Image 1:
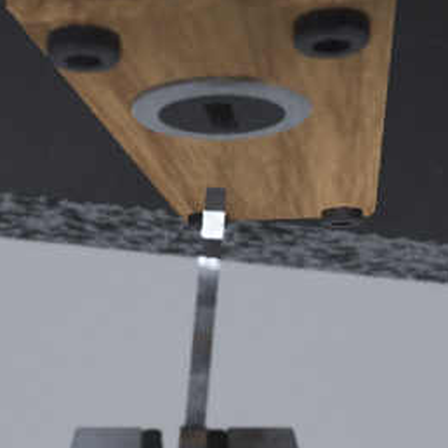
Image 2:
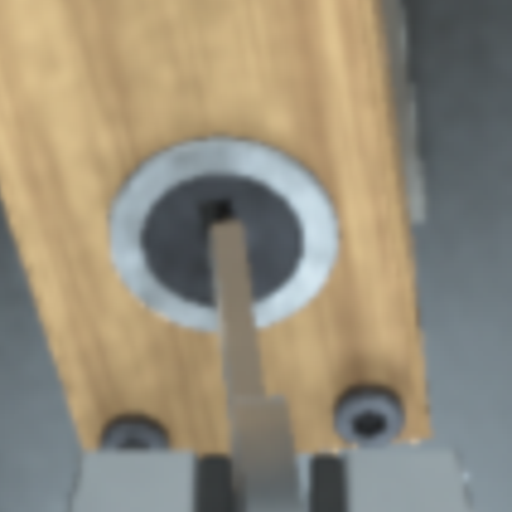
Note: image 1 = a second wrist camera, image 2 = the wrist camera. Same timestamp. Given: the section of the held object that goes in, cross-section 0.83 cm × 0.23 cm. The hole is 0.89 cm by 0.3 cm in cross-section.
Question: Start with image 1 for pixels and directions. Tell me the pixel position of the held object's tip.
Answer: (216, 189)
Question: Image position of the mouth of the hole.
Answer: (221, 115)
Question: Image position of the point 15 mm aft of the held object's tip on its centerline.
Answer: (204, 318)
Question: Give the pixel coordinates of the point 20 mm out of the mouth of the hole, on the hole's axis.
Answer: (221, 295)
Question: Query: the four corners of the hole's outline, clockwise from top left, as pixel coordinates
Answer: (202, 103), (230, 102), (239, 126), (213, 127)
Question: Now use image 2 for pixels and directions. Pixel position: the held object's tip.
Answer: (225, 244)
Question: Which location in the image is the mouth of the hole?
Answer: (222, 242)
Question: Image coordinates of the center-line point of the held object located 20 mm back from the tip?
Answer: (244, 403)
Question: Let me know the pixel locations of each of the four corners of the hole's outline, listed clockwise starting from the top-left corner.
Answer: (195, 202), (230, 197), (248, 281), (215, 286)
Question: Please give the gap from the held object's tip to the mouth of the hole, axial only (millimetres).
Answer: 7.1 mm
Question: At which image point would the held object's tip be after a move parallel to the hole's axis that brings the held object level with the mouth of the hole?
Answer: (226, 194)
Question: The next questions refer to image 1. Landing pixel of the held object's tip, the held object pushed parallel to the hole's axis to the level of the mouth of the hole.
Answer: (216, 128)
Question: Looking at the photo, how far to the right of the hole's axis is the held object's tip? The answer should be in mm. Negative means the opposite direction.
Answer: -0.6
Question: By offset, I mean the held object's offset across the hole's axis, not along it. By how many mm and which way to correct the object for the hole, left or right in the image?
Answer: 0.6 mm right
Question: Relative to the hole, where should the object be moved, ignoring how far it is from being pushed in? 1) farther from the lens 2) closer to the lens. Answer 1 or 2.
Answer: 2
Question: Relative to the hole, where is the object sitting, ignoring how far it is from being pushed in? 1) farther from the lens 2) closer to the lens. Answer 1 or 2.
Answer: 1
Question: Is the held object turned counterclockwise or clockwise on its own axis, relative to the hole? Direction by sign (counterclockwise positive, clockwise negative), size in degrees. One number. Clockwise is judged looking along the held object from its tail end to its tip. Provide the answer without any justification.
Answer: -9
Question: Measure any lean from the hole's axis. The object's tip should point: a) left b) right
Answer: a
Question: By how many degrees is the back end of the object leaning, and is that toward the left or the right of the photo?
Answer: 5°, toward the left.
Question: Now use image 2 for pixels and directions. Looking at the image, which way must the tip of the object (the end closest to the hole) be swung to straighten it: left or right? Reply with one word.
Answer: right
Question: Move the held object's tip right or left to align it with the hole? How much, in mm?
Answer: left, 0.2 mm
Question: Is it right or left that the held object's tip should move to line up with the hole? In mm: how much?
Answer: left, 0.2 mm
